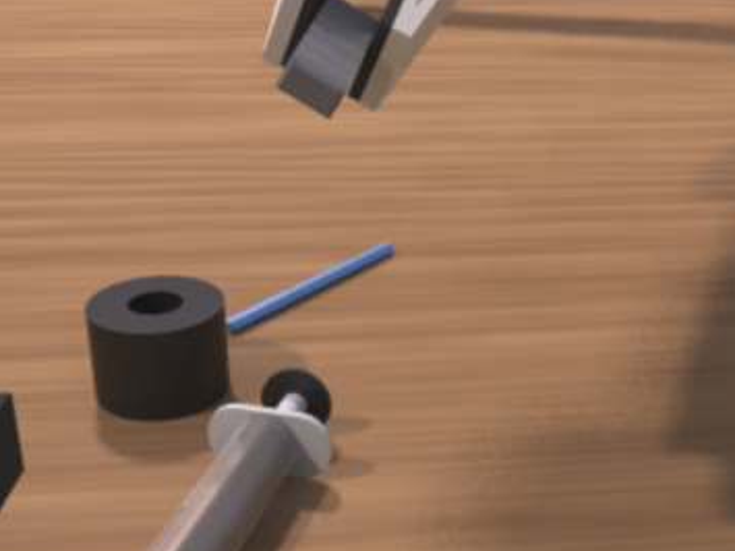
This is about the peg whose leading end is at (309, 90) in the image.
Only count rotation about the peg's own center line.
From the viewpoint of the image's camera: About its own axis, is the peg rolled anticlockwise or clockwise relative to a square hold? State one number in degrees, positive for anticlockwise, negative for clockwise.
-7
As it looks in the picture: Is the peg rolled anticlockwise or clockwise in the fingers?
Clockwise
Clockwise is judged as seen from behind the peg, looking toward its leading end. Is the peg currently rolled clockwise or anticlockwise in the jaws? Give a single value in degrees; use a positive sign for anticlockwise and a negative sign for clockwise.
7
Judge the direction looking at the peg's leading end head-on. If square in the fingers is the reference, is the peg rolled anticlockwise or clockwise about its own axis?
Clockwise
